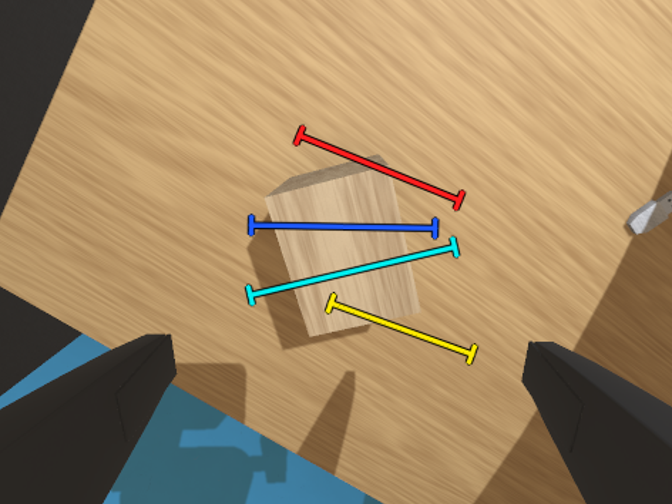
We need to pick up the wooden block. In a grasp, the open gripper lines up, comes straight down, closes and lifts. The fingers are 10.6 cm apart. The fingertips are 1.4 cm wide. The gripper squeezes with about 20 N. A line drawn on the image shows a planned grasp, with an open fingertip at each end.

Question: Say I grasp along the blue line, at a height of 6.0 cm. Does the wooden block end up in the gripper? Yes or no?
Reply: Yes
